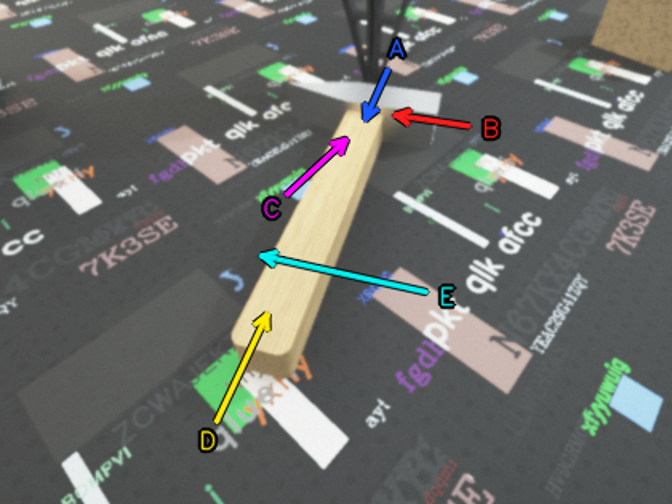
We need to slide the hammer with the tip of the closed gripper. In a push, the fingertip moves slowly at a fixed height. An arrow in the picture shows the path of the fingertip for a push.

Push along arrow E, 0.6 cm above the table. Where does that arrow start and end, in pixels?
From [425, 291] to [262, 255]

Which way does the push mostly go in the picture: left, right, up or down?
left

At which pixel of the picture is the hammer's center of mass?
[371, 120]

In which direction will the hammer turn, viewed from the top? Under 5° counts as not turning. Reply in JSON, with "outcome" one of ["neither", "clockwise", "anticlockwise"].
{"outcome": "clockwise"}
